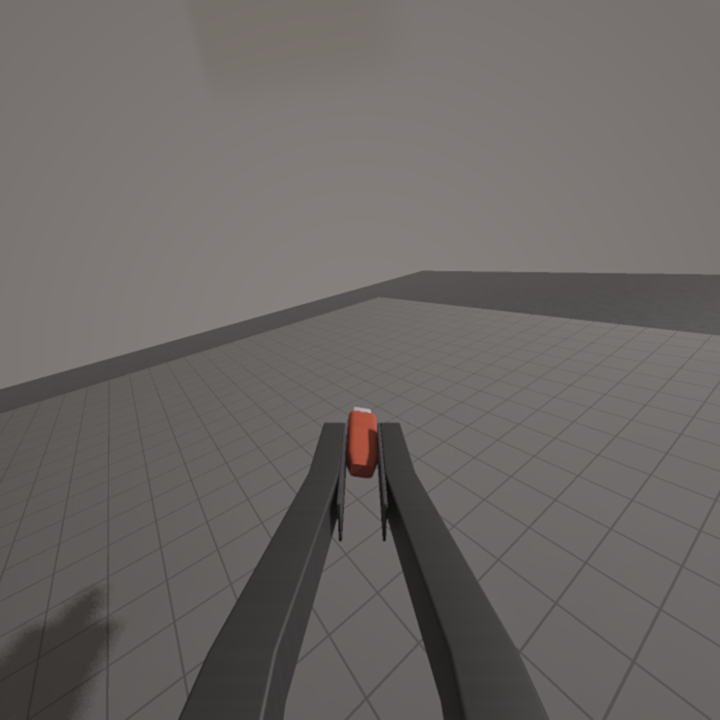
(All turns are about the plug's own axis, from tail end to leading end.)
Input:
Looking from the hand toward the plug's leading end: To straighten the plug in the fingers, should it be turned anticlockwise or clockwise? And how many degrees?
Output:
10.8 deg anticlockwise
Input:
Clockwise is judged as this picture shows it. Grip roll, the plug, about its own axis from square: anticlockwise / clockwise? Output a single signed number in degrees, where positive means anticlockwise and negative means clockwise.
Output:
-10.8
